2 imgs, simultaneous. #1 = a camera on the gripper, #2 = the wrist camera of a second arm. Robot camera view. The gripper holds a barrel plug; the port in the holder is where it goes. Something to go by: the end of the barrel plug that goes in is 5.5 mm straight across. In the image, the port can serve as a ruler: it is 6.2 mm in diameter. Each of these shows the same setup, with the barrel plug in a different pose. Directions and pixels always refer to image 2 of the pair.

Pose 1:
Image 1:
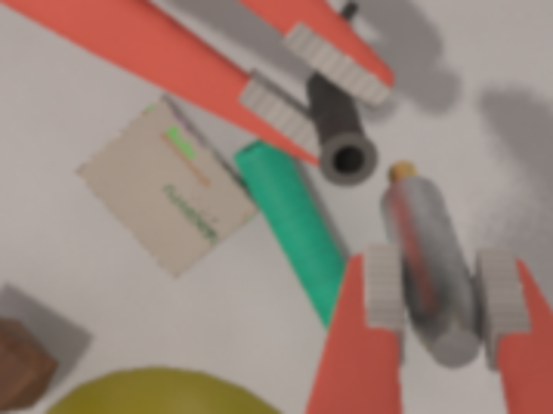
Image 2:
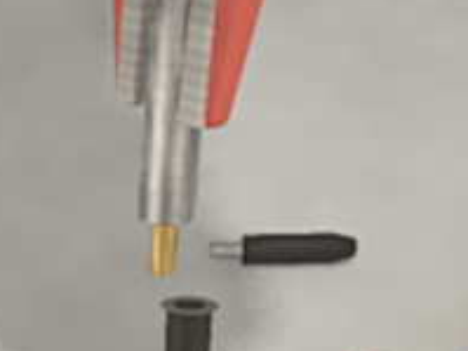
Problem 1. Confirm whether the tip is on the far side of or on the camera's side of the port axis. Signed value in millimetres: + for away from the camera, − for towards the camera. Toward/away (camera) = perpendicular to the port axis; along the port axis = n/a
+7
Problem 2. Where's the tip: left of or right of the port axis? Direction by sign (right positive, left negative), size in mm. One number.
-6
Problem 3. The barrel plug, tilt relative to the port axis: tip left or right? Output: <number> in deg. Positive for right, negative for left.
-2
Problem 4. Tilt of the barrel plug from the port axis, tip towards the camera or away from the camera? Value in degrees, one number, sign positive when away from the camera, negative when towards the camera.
-1
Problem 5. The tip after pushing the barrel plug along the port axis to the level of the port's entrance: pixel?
(160, 292)

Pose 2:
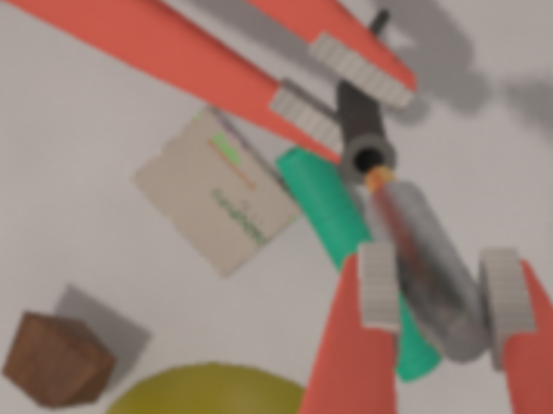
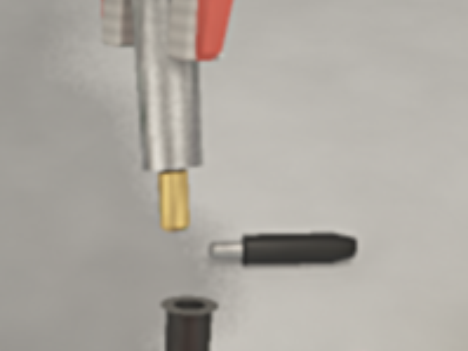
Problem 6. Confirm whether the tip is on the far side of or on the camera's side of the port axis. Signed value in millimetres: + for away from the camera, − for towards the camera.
-2
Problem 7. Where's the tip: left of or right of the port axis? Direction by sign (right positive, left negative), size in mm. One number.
-3
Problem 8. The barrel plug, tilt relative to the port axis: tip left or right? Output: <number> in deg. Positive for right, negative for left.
+5
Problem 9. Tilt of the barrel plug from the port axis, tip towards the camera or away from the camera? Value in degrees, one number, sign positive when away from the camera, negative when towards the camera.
-7
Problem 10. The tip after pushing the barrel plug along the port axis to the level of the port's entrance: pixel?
(172, 308)

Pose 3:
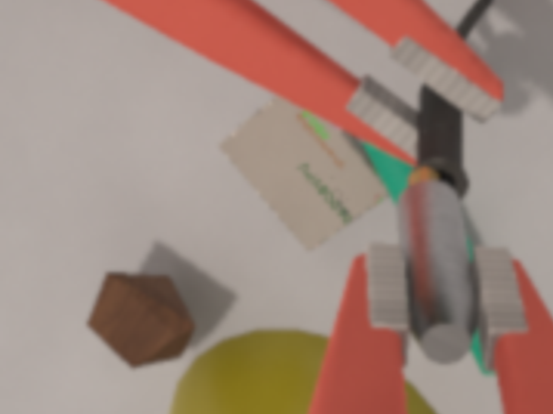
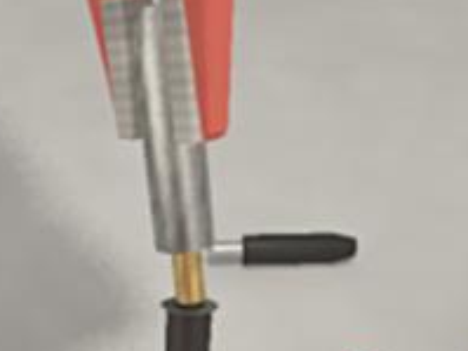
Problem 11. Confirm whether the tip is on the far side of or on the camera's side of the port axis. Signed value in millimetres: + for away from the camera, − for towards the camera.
-3
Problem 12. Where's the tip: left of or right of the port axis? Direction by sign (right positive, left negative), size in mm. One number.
0
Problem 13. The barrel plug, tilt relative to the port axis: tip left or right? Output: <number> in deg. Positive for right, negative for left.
+8
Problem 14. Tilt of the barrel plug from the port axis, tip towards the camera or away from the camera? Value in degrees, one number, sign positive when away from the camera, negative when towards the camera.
+1
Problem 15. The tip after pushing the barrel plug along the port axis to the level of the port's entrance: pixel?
(190, 310)

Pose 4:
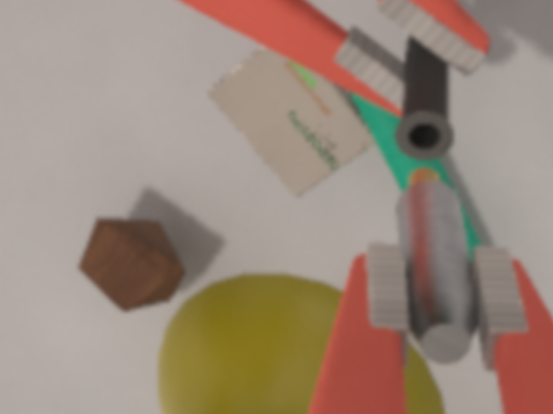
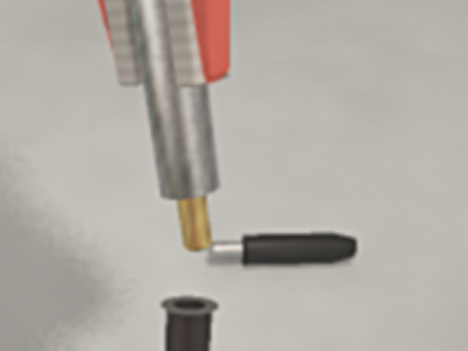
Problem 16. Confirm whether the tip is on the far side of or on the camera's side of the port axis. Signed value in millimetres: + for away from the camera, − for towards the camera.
+1
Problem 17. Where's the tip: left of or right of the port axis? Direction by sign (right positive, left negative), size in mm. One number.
+1
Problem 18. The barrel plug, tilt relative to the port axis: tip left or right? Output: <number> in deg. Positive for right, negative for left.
+10
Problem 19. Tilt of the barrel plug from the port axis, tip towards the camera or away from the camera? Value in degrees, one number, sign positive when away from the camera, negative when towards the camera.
+4
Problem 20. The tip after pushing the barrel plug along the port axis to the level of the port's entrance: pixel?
(195, 303)

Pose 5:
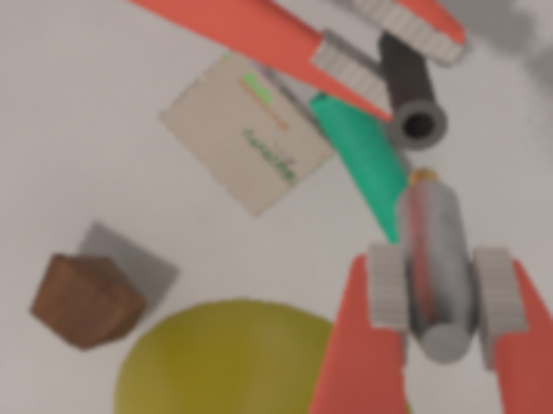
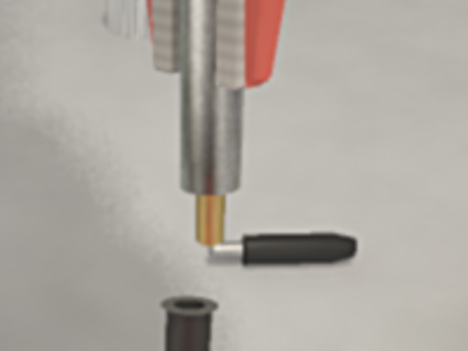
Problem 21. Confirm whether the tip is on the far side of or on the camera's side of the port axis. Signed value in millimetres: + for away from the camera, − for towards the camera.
+2
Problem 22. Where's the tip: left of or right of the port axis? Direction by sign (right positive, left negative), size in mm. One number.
+3
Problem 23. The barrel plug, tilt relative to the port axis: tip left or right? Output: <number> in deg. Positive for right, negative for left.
+2
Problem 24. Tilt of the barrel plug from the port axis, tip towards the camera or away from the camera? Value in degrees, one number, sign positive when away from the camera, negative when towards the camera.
+8
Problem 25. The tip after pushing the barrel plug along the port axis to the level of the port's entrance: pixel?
(206, 301)

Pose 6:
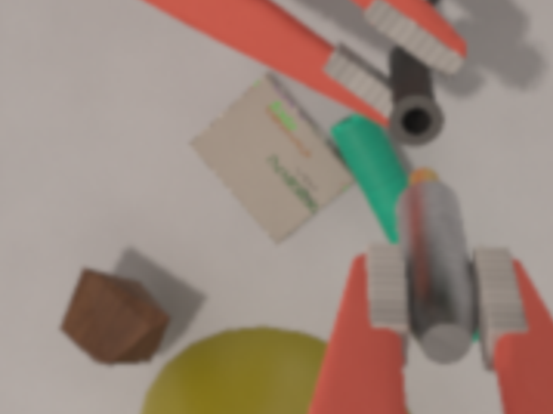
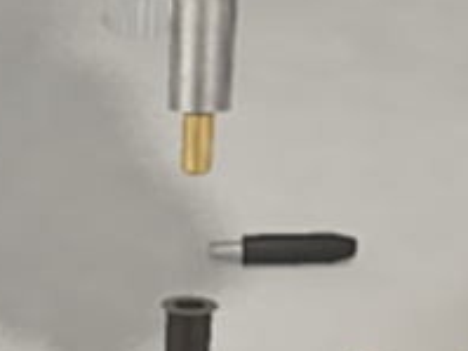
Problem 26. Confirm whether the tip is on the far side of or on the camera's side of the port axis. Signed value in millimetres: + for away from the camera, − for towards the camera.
0
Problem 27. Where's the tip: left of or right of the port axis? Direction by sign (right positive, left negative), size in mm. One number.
0
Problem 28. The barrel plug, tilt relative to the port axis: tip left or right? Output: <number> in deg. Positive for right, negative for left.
0
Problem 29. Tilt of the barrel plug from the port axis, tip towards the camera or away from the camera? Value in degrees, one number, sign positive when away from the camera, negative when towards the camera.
0
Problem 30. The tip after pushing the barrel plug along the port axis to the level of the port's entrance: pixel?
(189, 305)
